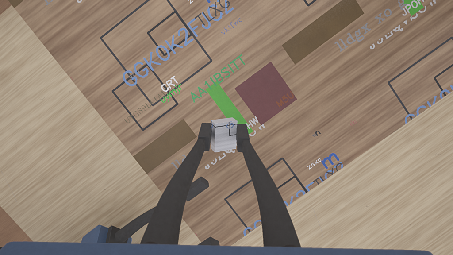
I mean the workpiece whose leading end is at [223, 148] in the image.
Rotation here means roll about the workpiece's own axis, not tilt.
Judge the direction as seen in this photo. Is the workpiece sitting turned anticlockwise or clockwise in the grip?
anticlockwise
